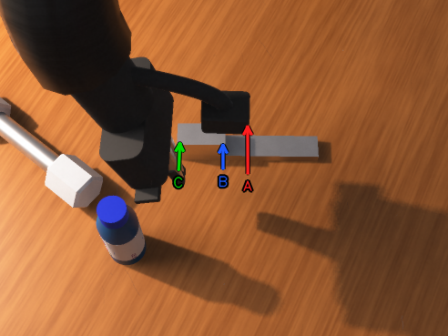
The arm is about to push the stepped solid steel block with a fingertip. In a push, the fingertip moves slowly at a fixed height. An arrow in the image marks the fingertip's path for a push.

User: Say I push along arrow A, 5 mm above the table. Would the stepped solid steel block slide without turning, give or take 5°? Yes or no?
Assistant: No

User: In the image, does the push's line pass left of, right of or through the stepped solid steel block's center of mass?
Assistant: Right of it

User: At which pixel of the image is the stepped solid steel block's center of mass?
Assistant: [228, 144]

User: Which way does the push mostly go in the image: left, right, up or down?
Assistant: up
